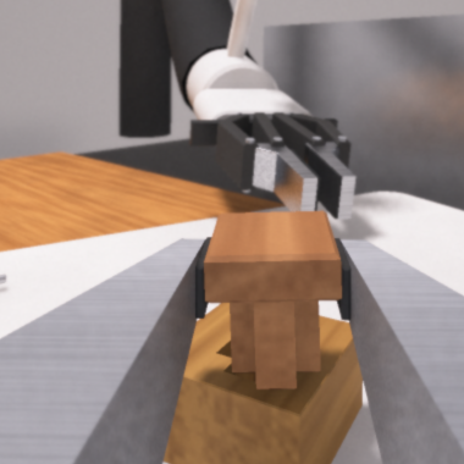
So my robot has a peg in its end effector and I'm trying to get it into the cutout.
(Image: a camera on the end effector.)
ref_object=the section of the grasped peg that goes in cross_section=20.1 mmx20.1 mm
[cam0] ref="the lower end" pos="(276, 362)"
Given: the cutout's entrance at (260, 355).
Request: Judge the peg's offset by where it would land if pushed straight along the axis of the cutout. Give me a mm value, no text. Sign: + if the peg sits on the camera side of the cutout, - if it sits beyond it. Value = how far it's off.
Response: 7
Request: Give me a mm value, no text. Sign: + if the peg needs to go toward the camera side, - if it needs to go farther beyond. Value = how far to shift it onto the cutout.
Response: -7
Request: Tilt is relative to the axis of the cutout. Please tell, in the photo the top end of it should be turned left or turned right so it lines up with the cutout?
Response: right
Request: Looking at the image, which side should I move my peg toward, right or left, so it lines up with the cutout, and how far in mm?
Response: Left, 4 mm
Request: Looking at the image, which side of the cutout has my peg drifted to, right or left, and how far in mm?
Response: Right, 4 mm
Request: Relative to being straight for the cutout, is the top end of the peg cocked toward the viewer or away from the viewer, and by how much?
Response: Toward the viewer, 3°
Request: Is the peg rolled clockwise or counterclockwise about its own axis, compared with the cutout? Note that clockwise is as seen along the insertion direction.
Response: Counterclockwise
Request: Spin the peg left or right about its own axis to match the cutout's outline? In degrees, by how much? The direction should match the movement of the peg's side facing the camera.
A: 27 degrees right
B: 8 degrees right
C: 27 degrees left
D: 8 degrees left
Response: C
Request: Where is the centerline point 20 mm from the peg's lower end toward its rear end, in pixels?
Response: (273, 278)
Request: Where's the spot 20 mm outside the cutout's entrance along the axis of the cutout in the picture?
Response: (260, 273)
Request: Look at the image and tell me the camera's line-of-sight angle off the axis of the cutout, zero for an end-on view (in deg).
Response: 61
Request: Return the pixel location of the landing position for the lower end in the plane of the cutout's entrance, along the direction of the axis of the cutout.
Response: (276, 371)
